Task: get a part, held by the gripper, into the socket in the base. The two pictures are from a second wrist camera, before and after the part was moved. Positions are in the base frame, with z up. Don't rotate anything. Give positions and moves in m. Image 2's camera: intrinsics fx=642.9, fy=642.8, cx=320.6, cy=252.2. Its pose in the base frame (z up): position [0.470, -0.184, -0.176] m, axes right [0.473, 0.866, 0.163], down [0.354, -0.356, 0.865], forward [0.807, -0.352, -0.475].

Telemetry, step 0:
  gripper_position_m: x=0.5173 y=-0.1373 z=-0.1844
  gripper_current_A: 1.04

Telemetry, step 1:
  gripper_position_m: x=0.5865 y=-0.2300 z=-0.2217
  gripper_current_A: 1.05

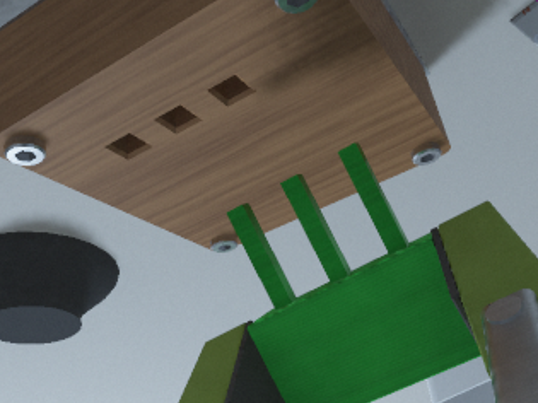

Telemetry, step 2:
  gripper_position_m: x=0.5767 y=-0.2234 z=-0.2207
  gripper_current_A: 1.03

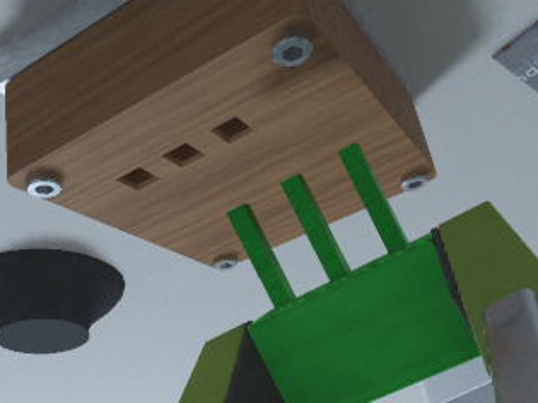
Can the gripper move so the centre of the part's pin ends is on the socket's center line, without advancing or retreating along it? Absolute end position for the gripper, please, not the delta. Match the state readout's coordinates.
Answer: x=0.5745 y=-0.2442 z=-0.2205
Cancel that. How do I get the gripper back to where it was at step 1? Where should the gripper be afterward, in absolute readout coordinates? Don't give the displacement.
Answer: x=0.5865 y=-0.2300 z=-0.2217
